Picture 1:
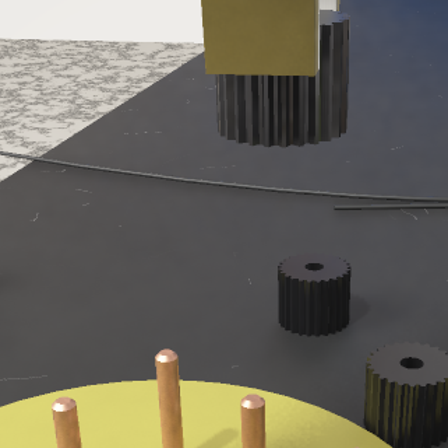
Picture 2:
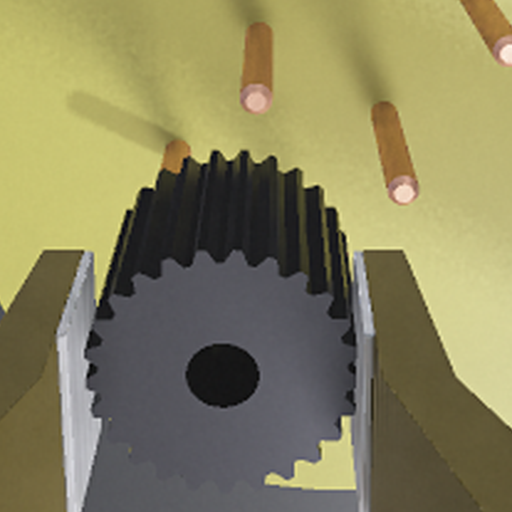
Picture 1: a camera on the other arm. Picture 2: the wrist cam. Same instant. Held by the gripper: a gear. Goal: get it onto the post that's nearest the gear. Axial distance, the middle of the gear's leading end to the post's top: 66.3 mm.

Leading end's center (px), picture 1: (282, 128)
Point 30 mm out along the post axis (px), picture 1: (249, 286)
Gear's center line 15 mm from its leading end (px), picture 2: (226, 330)
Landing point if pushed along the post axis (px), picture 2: (247, 62)
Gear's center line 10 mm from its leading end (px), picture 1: (281, 80)
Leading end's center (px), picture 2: (232, 255)
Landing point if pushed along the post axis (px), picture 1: (283, 397)
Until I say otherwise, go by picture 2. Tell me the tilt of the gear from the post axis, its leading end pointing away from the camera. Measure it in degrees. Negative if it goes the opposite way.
0
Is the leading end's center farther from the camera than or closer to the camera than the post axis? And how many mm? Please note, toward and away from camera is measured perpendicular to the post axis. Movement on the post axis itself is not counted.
7.4 mm closer
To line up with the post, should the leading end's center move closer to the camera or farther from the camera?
Farther
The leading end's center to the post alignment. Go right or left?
Right
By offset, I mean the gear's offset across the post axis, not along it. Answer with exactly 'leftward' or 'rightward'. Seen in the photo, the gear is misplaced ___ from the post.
leftward
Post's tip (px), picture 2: (256, 101)
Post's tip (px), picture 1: (252, 397)
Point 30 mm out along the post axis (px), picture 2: (252, 175)
